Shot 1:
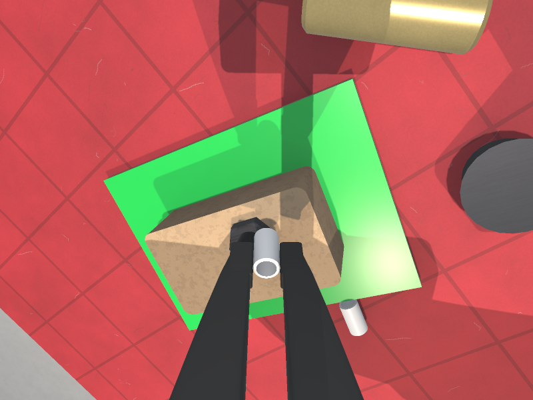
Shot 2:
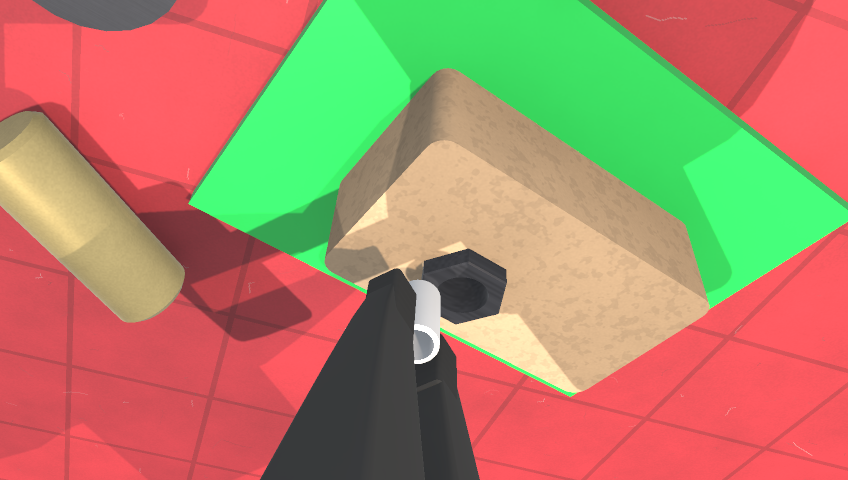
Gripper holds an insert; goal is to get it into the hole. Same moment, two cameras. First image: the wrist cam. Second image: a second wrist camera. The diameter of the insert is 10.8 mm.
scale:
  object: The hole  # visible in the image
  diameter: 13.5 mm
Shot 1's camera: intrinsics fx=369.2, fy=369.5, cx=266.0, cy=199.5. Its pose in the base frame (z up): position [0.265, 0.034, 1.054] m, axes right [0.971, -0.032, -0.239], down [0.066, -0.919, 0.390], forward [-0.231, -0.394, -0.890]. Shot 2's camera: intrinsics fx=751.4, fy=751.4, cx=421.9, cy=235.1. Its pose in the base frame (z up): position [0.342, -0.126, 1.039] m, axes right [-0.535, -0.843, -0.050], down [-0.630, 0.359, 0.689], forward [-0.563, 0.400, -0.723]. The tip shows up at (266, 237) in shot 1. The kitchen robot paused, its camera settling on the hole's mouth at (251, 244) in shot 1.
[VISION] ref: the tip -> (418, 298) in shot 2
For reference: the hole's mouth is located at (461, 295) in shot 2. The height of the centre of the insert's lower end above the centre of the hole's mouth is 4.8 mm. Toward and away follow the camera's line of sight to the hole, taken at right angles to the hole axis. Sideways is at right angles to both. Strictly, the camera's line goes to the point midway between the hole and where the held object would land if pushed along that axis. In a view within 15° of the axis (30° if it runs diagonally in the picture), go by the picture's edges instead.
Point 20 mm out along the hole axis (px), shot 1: (237, 268)
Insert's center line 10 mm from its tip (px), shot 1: (266, 252)
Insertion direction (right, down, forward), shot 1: [0.24, -0.39, 0.89]
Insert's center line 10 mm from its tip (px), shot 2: (417, 321)
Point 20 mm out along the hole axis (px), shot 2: (460, 358)
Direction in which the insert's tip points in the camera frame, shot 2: [0.03, -0.46, 0.89]
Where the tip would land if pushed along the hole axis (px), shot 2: (419, 284)
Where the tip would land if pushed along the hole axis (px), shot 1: (269, 232)
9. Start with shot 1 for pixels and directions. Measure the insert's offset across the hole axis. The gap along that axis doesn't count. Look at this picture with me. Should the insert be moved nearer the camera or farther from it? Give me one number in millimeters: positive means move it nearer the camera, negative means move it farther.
-10.3 mm
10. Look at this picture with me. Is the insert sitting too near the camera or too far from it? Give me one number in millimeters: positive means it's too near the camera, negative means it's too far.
+10.3 mm
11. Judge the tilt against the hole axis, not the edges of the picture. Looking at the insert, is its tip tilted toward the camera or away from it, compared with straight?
toward
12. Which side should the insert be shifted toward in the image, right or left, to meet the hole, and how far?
Left, 4.7 mm
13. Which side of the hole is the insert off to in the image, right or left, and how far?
Right, 4.7 mm
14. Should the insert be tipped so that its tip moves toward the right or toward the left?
Its tip should move toward the right.
